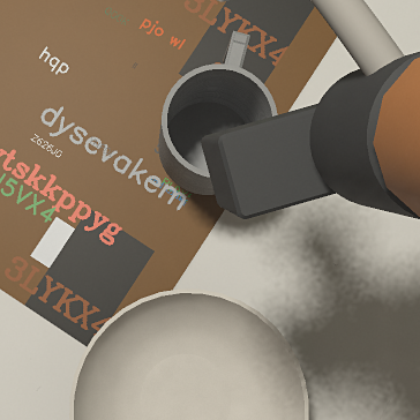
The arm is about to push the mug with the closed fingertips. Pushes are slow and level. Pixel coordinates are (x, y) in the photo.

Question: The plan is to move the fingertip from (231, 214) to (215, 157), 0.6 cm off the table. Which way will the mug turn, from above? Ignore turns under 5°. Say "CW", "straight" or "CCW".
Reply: straight

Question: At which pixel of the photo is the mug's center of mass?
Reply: (214, 128)
